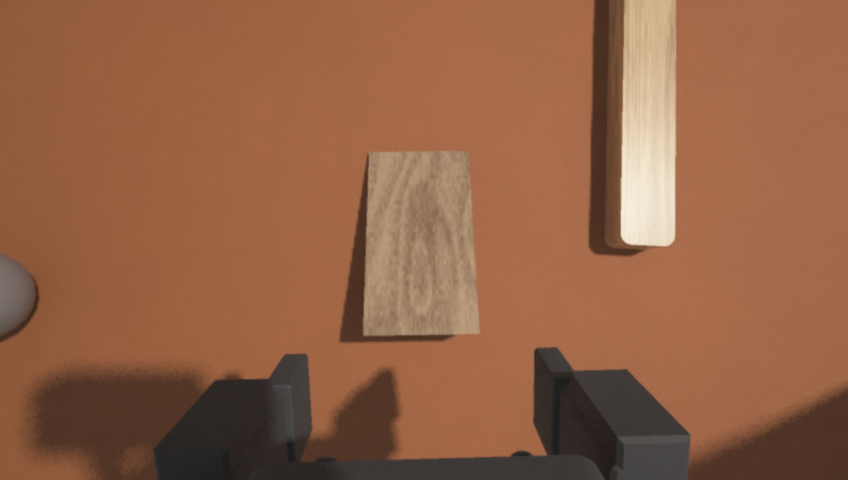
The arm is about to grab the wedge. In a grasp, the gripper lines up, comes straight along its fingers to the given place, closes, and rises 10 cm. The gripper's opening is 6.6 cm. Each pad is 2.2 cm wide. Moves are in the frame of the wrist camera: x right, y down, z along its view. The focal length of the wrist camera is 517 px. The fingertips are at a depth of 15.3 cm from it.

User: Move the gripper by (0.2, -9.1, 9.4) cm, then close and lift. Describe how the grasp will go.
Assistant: The fingers miss it, and close on air.

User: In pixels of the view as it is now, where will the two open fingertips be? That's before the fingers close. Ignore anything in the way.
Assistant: (358, 143) and (495, 140)

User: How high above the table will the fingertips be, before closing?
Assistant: 3.0 cm
